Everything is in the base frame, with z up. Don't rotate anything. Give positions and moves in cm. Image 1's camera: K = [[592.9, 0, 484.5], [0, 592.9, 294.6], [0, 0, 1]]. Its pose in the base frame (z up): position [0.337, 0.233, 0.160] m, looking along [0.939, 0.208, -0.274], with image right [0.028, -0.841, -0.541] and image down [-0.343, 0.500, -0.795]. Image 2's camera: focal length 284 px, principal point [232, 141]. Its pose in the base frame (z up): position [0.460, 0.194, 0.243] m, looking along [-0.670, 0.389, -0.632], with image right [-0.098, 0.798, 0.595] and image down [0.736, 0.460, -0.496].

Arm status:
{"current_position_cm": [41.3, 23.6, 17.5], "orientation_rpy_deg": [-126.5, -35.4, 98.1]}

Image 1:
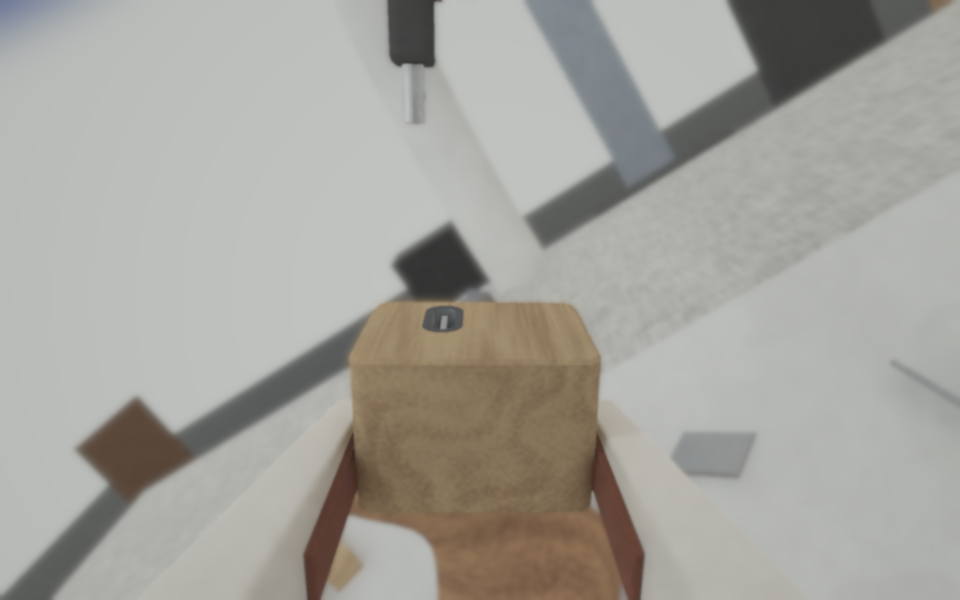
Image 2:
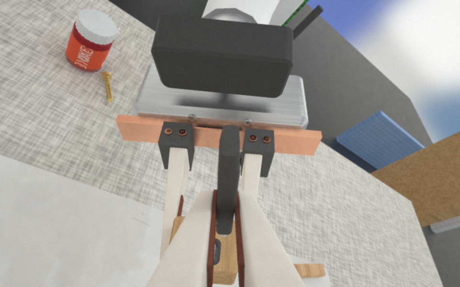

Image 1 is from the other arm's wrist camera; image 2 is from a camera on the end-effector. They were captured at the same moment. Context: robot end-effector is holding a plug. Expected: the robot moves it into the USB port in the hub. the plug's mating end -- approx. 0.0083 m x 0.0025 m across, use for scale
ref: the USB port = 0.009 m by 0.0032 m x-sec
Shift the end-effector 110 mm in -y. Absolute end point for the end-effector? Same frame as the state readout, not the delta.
[41.3, 12.6, 17.5]

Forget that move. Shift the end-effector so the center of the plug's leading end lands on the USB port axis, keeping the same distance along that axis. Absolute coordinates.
[41.4, 23.3, 17.3]
